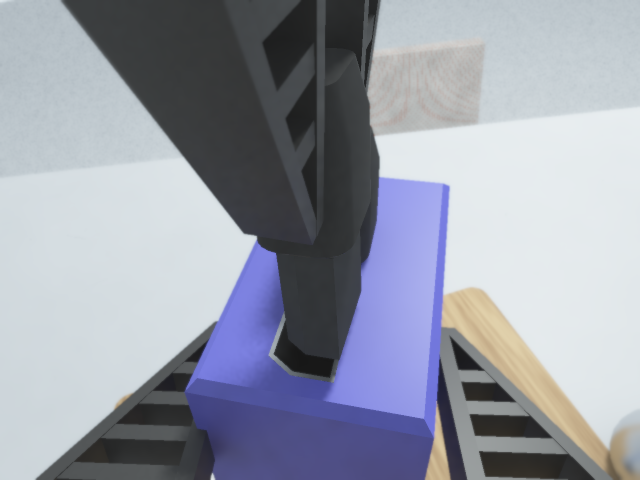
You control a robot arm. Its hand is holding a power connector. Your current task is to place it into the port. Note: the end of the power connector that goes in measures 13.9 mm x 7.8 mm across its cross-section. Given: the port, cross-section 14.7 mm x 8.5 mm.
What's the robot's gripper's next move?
Tilt the power connector's back end 5.1° toward the viewer, pivoting on its tip. Turn it 2.8° anticlockwise, as seen from its back end. Move the power connector 2.0 mm to the left. Then guide it straight in.
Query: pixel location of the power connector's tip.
[324, 320]
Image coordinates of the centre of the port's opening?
[311, 330]
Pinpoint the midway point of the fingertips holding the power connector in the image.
[310, 173]
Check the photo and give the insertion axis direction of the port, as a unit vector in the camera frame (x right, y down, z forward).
[0.03, 0.75, 0.66]
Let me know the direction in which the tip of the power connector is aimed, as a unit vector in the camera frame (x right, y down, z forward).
[0.06, 0.81, 0.59]
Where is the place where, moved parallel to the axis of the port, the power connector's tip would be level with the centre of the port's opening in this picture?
[325, 328]
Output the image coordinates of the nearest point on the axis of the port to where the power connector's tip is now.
[310, 322]
